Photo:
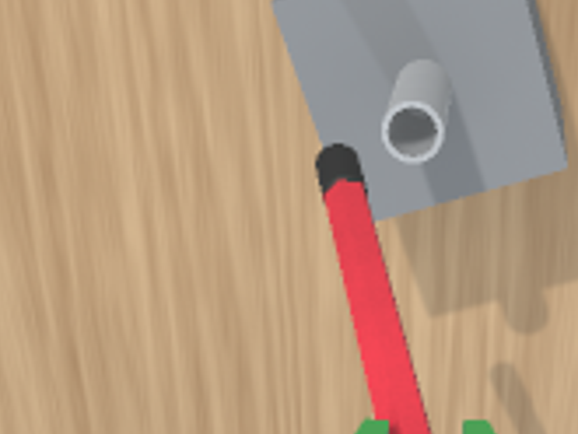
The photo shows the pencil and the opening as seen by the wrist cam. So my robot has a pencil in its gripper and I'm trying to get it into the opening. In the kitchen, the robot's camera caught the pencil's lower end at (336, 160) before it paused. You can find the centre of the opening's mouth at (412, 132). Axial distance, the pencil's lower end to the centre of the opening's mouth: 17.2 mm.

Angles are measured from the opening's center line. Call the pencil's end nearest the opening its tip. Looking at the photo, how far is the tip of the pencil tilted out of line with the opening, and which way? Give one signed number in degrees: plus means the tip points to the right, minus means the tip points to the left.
-19°
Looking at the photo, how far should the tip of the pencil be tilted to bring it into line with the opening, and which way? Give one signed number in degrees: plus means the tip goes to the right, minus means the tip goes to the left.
19°
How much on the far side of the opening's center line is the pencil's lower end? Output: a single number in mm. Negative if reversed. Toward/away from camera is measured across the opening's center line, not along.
4
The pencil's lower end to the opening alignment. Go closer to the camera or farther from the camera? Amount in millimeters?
4 mm closer
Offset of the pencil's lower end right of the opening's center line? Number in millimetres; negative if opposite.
-12
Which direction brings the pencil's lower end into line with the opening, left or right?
right
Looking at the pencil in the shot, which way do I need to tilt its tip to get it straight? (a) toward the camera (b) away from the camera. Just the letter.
b
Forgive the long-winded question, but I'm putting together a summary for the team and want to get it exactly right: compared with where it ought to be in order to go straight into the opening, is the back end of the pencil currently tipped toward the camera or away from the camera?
Away
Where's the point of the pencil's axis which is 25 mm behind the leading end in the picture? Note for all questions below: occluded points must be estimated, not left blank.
(357, 244)
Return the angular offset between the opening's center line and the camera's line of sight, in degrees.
17
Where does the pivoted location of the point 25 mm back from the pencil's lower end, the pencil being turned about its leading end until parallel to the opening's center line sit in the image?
(316, 209)
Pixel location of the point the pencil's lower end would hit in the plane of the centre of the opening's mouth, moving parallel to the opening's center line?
(348, 131)
